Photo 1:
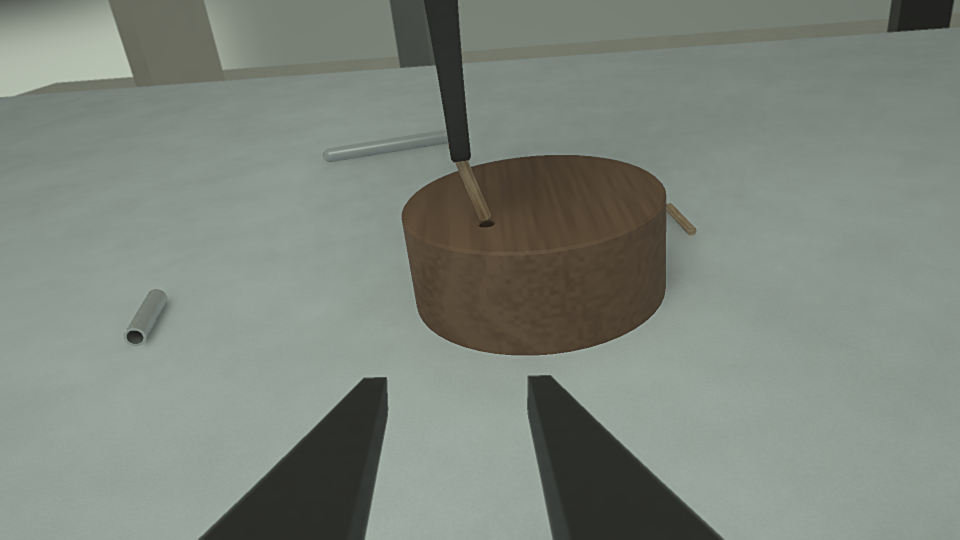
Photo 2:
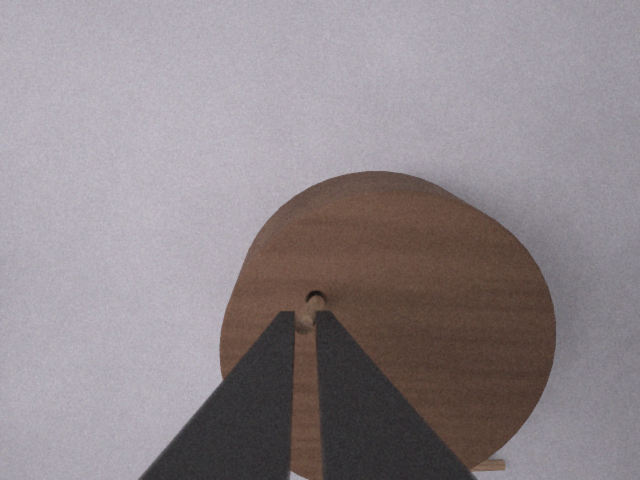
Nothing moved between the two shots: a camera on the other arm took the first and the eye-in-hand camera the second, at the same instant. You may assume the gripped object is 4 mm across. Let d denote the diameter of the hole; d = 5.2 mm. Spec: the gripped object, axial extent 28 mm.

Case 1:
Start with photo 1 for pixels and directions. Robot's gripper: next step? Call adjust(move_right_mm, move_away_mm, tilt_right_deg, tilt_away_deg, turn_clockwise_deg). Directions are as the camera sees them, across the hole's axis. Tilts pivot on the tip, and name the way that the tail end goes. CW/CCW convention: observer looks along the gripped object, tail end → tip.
adjust(0.1, -0.1, 15, 8, 0)
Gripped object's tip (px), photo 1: [485, 217]
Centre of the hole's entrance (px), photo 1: [486, 223]
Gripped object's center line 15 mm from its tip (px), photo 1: [469, 179]
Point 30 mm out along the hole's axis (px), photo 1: [476, 136]
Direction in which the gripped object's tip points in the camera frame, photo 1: [0.35, 0.76, 0.54]
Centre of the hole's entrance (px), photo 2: [316, 299]
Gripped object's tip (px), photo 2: [316, 303]
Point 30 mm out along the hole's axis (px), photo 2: [319, 358]
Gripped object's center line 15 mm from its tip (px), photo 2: [310, 313]
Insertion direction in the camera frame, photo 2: [-0.03, -0.28, 0.96]
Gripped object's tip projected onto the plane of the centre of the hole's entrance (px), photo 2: [316, 299]
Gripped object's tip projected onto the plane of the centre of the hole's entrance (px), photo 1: [486, 223]
